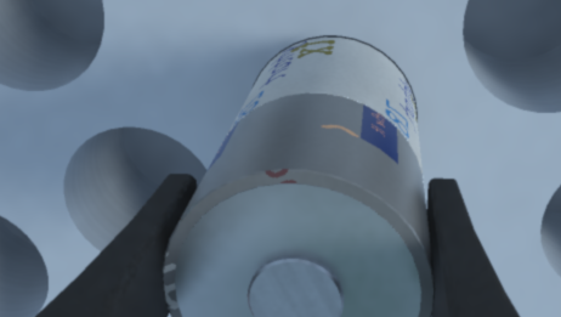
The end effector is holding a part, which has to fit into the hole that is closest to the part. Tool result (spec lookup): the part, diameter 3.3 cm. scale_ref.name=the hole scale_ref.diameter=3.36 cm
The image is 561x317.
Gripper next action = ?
It's lined up and straight, so push it straight in.
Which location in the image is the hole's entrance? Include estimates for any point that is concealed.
(331, 120)
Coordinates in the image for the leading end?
(331, 120)
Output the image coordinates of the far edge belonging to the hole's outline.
(318, 195)
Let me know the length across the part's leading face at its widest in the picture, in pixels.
167
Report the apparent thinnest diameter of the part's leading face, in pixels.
157
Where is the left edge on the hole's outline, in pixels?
(247, 105)
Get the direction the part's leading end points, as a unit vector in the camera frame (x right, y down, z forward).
[0.09, -0.44, 0.89]
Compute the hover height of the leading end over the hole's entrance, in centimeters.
0.0
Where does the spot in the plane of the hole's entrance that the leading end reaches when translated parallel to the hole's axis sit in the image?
(331, 119)
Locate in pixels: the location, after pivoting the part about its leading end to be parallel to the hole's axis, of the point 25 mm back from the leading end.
(322, 172)
